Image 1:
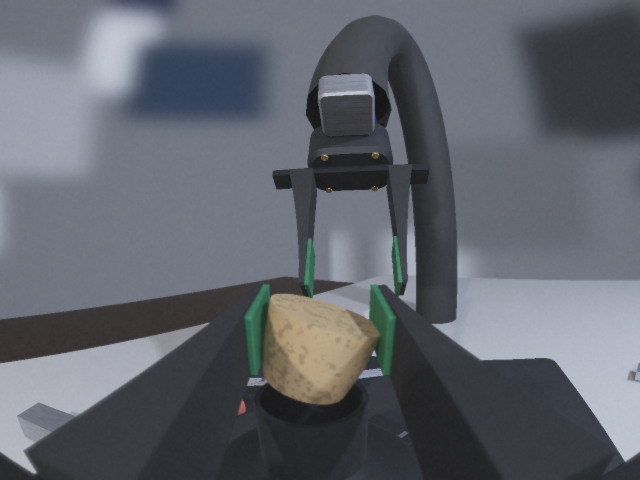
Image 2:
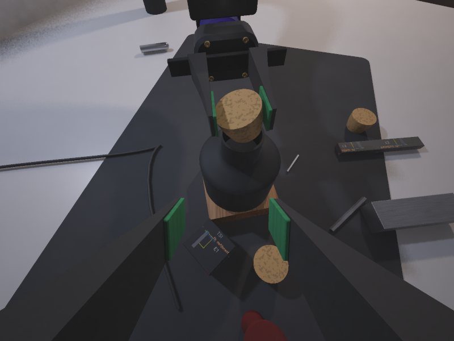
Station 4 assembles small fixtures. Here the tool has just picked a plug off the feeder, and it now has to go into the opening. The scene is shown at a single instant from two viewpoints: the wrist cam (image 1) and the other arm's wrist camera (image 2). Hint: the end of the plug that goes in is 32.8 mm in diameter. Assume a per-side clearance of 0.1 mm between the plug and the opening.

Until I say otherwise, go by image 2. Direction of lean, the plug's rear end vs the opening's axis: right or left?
Left

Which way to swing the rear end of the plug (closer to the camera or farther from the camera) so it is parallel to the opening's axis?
Farther

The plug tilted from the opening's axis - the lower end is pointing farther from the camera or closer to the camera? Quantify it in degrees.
6° farther
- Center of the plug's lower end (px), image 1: (304, 380)
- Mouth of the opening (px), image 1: (311, 395)
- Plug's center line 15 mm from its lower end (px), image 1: (318, 339)
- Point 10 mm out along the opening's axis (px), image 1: (309, 368)
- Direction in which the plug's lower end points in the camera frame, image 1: [-0.30, 0.95, 0.01]
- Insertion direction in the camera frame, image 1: [0.03, 1.00, 0.03]
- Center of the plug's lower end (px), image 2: (245, 128)
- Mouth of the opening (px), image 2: (242, 133)
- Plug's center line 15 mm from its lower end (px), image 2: (240, 116)
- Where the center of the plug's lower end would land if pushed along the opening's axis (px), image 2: (244, 133)
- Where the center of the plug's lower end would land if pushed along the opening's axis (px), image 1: (305, 396)
